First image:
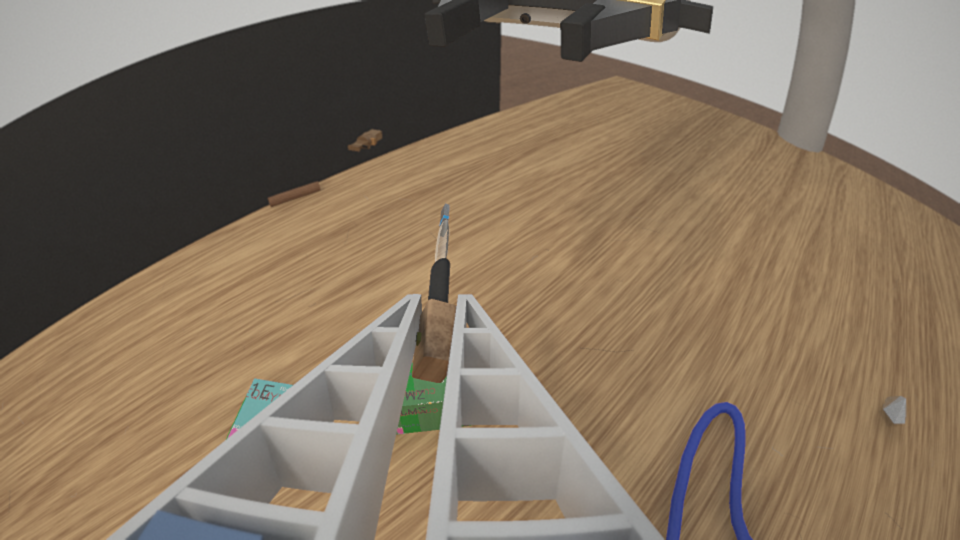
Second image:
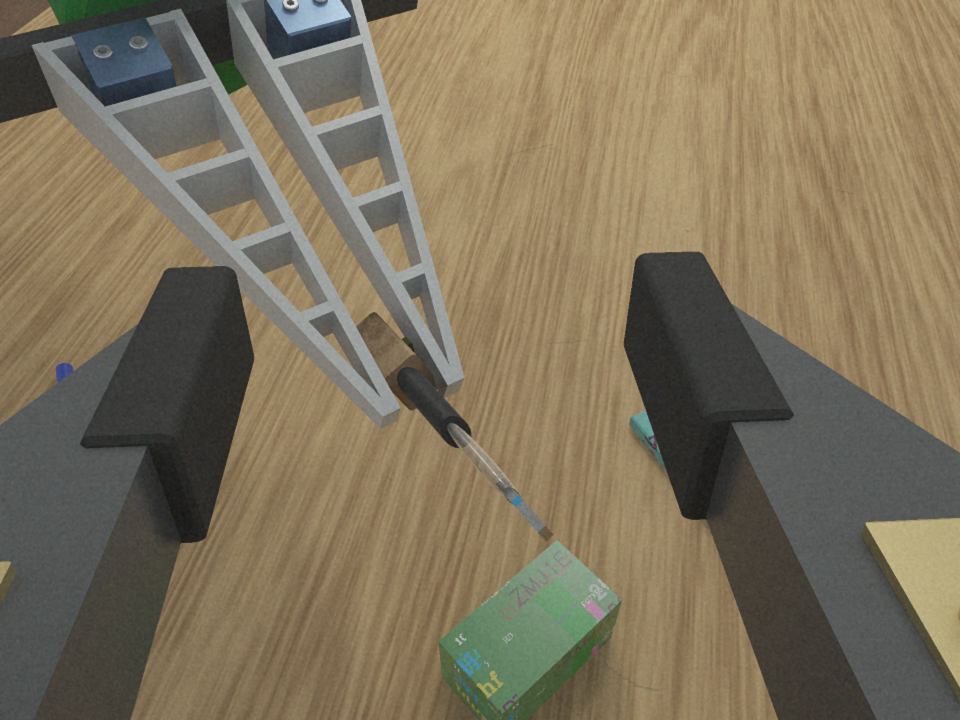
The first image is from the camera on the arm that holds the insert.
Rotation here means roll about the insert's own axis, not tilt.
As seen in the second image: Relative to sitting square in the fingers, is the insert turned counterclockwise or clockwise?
Counterclockwise
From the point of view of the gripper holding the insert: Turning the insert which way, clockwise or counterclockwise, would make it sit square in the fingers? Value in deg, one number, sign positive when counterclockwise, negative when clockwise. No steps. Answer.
23
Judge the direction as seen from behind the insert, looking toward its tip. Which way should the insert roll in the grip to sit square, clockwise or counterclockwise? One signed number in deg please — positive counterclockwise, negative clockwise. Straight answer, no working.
23
